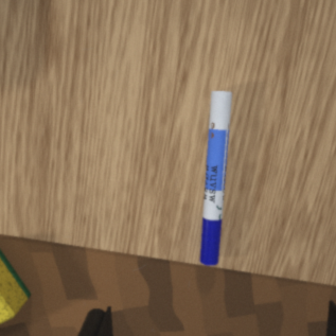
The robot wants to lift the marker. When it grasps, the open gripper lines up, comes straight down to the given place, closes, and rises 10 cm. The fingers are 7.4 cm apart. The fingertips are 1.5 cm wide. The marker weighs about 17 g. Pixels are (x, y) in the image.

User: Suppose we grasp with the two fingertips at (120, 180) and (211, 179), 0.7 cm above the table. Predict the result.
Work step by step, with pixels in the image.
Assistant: Way in: a finger hits the marker at (216, 175).
Answer: A finger hits the marker on the way in.
